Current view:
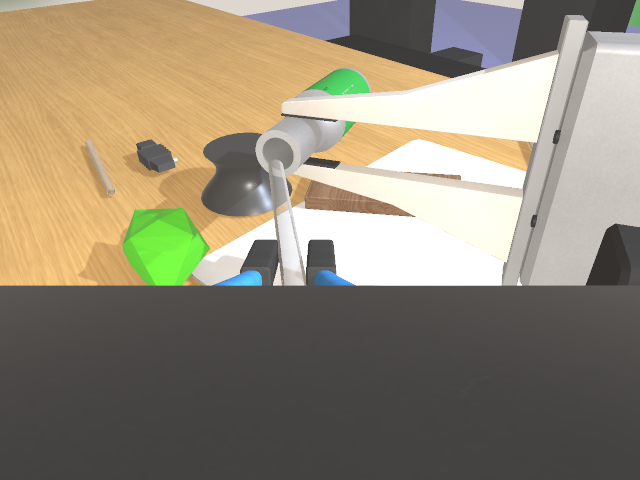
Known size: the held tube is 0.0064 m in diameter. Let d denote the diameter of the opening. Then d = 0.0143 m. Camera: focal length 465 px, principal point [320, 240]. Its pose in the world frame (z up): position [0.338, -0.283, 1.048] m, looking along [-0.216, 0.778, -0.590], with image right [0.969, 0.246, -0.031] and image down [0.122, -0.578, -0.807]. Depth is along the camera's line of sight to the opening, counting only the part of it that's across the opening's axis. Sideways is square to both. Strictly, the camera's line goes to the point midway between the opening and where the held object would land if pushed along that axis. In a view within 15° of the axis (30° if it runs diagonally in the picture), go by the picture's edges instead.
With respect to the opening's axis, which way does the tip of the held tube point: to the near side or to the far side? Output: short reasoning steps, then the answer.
Tip at [275, 166]
50 mm back along its center line: [283, 214]
If it were straight, that would be at [218, 219]
The difference has a component of 42.2 px to the near side
At about 2.33 px/mm, that's 42.2 / 2.33 = 18.1 mm
Its back end leans asin(18.1 / 50) = 21° that way, so its tip points to the far side
So: far side
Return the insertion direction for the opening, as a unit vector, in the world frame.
[0.07, 0.99, -0.09]
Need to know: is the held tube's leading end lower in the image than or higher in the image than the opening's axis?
lower
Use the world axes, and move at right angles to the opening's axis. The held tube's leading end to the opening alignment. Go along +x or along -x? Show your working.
Move toward the bottom of the picture ≈ -3.3 mm, along [0.69, -0.12, -0.72]
Move to the far side ≈ -4.1 mm, along [-0.72, -0.01, -0.69]
x: -3.3 × 0.69 + -4.1 × -0.72 = 0.7 mm
So: +x
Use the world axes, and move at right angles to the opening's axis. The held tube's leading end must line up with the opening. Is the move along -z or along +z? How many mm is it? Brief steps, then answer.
Move toward the bottom of the picture ≈ -3.3 mm, along [0.69, -0.12, -0.72]
Move to the far side ≈ -4.1 mm, along [-0.72, -0.01, -0.69]
z: -3.3 × -0.72 + -4.1 × -0.69 = 5.2 mm
So: +z, 5.2 mm
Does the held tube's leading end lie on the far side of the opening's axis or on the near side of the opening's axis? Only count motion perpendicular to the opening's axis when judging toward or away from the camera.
far side
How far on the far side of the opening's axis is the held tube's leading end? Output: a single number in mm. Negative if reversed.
4.1
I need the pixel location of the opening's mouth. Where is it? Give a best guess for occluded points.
[277, 154]
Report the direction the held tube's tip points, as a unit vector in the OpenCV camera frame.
[-0.13, -0.45, 0.88]
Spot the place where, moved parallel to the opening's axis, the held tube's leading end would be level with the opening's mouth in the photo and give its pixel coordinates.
[277, 165]
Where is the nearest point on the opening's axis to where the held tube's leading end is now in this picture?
[276, 155]
